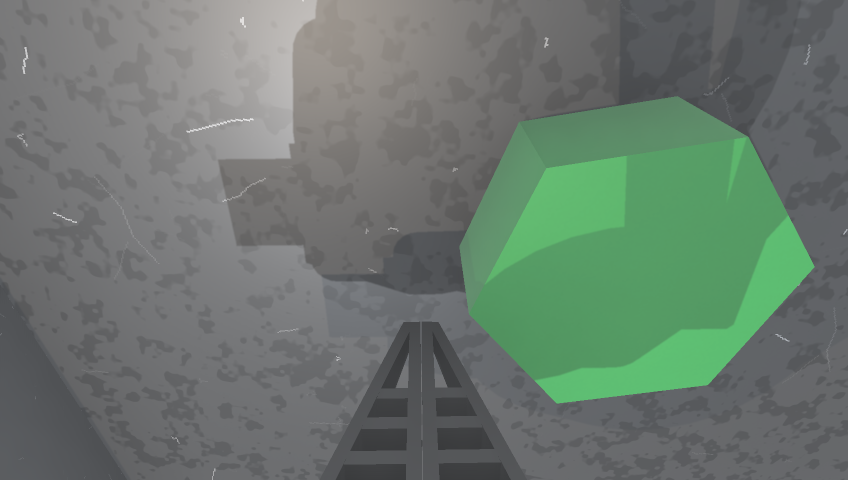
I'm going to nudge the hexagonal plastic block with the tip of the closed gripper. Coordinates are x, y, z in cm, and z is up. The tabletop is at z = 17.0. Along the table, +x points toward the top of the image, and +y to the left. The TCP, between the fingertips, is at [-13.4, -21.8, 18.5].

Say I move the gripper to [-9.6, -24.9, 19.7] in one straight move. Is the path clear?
No
